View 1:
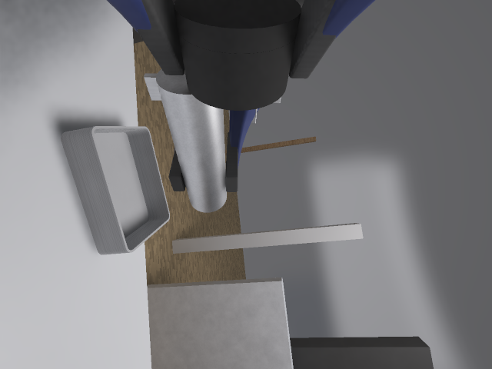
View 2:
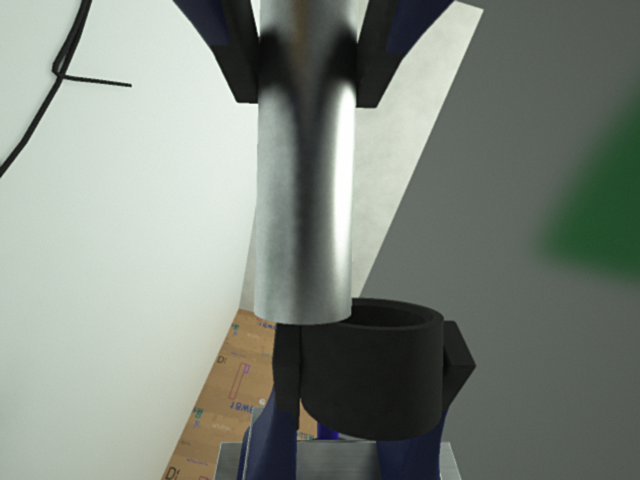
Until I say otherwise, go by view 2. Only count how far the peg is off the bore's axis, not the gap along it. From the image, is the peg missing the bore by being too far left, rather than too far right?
Yes

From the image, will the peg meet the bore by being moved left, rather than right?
No

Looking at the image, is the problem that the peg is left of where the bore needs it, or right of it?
It's left of it.

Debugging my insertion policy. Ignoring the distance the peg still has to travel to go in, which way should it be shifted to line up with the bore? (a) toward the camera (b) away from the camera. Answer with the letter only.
b
